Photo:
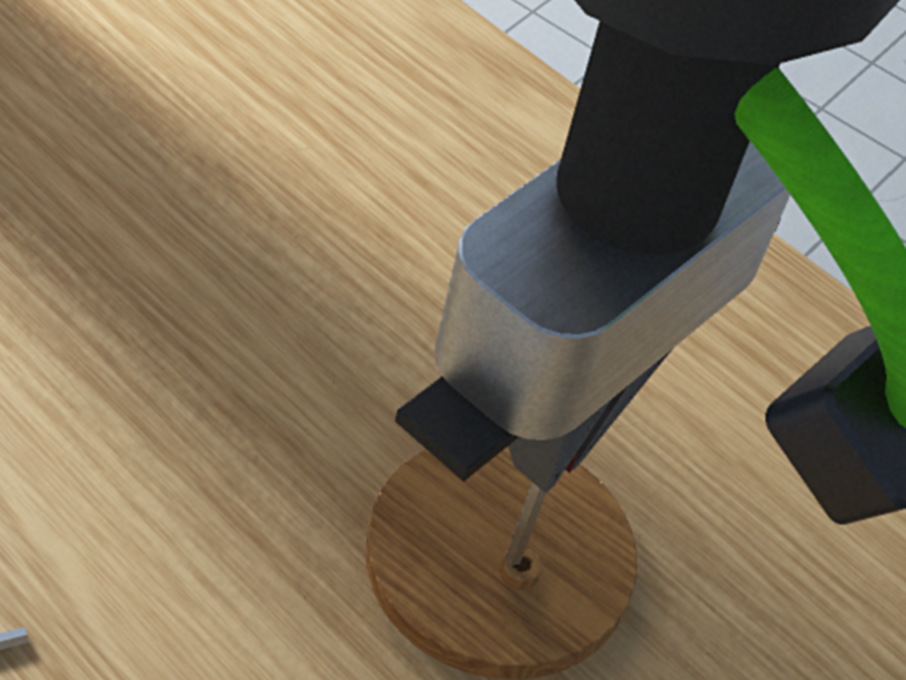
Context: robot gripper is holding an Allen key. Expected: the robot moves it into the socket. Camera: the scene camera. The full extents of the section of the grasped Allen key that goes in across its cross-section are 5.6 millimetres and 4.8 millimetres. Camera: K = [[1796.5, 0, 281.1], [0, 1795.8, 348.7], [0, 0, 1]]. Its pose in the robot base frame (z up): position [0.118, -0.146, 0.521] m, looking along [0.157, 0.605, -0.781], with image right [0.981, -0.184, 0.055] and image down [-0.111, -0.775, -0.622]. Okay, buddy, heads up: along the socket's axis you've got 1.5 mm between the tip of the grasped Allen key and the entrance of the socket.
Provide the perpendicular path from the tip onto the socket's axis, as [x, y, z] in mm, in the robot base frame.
[3.0, -1.0, 0.0]

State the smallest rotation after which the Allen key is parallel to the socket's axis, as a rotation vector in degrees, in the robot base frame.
[6, -6, 0]

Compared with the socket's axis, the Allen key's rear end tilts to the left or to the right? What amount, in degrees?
Right, 3°

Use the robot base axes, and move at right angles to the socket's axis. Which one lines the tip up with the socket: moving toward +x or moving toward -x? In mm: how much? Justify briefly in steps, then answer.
Move to the right ≈ 3.1 mm, along [0.87, -0.49, 0.00]
Move further from the camera ≈ 0.5 mm, along [0.49, 0.87, 0.00]
x: 3.1 × 0.87 + 0.5 × 0.49 = 2.9 mm
=> +x, 2.9 mm

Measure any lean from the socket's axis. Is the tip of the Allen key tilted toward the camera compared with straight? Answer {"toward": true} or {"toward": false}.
{"toward": true}

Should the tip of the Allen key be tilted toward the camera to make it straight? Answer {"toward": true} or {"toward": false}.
{"toward": false}

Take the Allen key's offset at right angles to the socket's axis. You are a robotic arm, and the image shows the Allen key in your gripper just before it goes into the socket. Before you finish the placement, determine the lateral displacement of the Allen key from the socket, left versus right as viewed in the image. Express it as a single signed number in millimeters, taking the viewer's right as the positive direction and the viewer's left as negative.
-3.1 mm

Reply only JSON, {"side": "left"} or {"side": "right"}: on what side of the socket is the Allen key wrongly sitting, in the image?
{"side": "left"}
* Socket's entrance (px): (522, 563)
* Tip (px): (512, 559)
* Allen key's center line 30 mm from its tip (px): (536, 496)
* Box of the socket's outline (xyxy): [512, 555, 531, 571]
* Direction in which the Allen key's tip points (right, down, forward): [-0.14, 0.70, 0.70]
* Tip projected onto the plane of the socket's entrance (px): (512, 561)
